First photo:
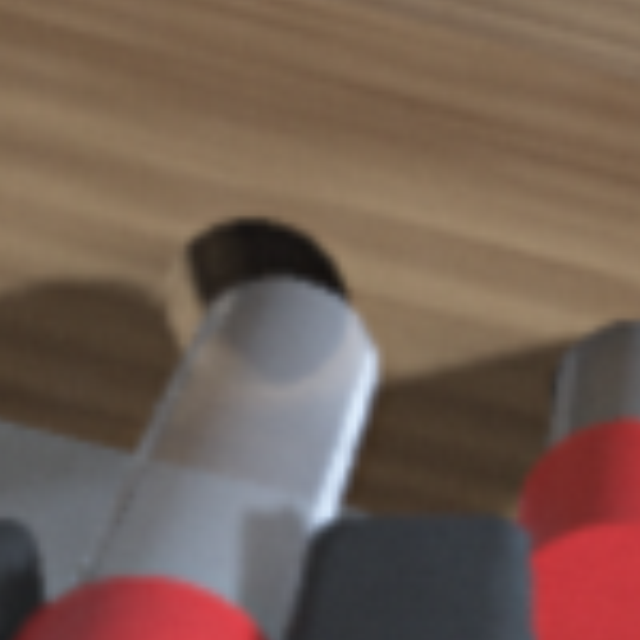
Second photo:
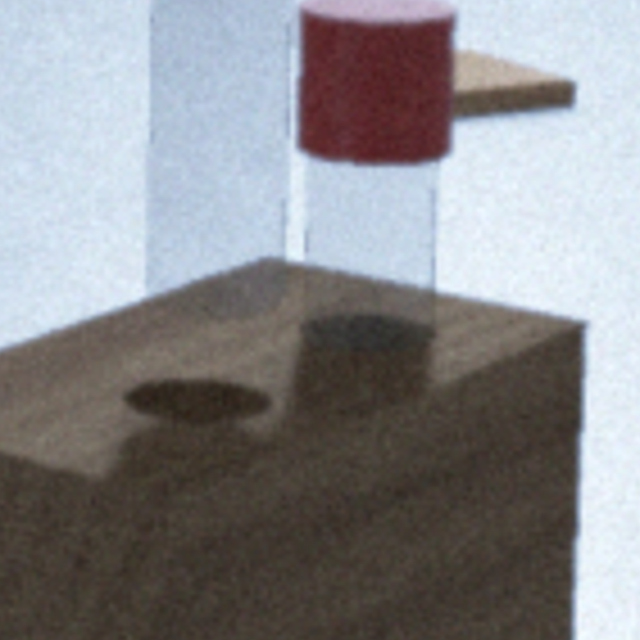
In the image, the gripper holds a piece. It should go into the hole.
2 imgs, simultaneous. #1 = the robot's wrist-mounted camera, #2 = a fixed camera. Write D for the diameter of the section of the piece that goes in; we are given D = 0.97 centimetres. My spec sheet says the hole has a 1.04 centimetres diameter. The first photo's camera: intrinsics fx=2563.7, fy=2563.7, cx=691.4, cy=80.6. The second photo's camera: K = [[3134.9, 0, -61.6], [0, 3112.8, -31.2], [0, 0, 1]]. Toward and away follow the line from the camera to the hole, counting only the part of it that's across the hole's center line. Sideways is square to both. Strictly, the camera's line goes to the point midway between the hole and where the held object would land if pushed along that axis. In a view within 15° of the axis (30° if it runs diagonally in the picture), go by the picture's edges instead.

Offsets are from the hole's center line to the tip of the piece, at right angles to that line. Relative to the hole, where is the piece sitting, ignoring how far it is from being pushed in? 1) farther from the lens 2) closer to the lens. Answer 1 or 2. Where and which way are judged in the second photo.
1
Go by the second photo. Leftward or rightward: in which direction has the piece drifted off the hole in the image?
Rightward
